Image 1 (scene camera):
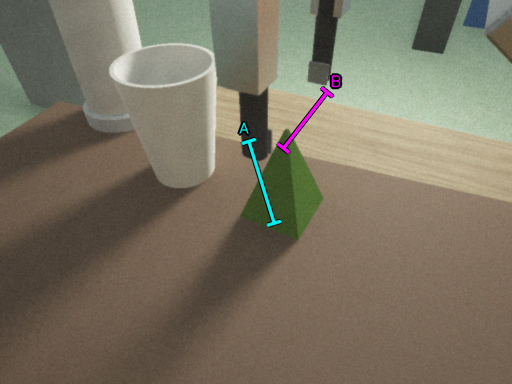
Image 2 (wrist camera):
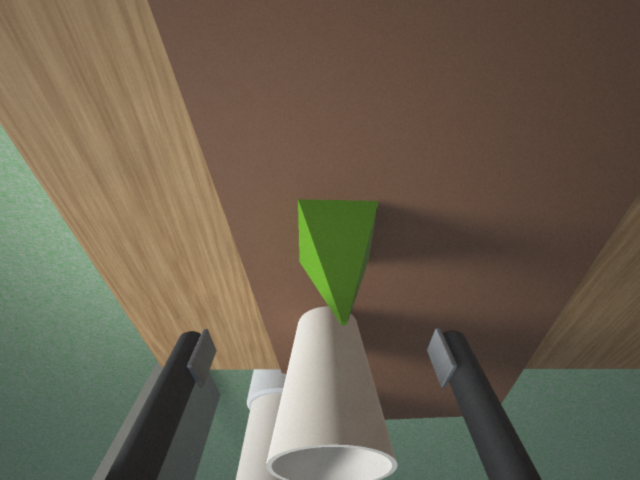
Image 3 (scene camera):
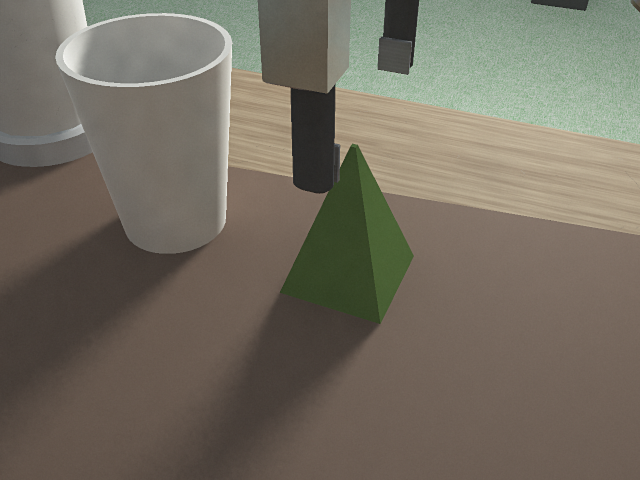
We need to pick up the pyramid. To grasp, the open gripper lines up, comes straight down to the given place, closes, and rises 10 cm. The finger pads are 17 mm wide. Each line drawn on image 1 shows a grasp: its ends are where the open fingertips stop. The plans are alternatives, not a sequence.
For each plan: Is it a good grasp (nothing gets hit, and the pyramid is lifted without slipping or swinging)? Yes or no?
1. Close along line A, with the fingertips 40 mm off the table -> No
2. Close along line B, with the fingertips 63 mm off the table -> No
